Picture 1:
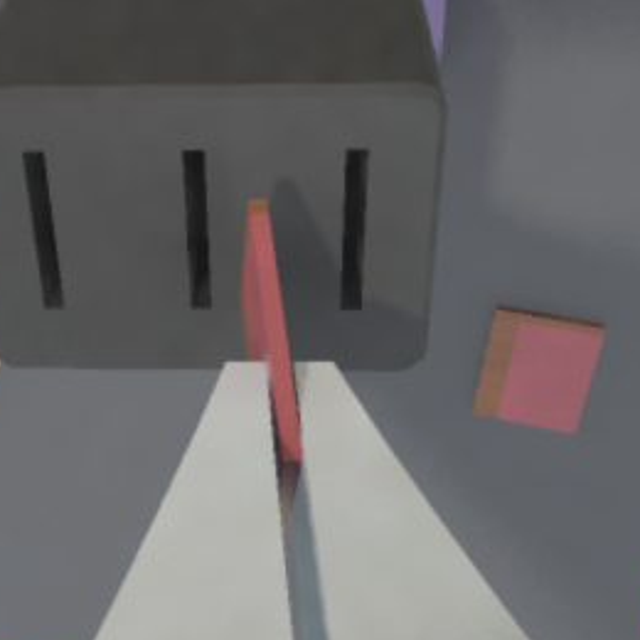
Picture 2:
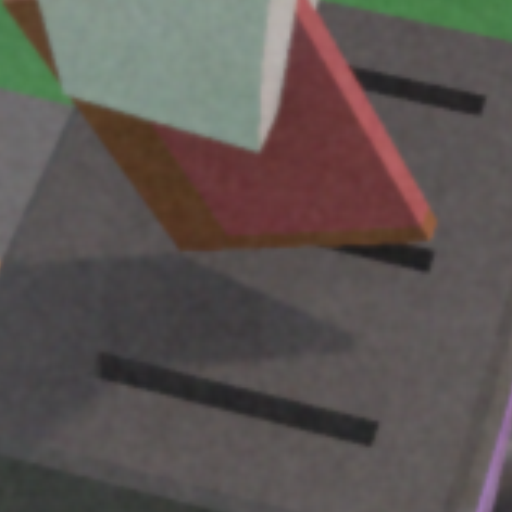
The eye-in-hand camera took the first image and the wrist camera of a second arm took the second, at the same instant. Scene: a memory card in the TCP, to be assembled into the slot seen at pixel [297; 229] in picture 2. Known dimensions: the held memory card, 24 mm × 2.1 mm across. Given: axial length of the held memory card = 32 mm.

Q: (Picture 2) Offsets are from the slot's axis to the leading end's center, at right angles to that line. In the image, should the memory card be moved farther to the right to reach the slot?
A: No

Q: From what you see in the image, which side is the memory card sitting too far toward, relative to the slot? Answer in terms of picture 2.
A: The right

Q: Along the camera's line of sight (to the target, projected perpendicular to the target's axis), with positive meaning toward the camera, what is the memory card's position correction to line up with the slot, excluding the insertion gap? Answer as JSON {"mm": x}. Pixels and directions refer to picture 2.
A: {"mm": -7.6}

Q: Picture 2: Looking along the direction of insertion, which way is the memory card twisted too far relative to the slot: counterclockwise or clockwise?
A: clockwise

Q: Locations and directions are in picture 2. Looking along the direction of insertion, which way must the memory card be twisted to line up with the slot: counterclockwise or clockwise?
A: counterclockwise

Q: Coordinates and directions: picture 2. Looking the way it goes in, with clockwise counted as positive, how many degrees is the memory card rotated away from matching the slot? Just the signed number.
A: +2

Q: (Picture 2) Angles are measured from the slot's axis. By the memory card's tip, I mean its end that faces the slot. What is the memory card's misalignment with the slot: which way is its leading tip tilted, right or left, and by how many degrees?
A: Right, 27 degrees
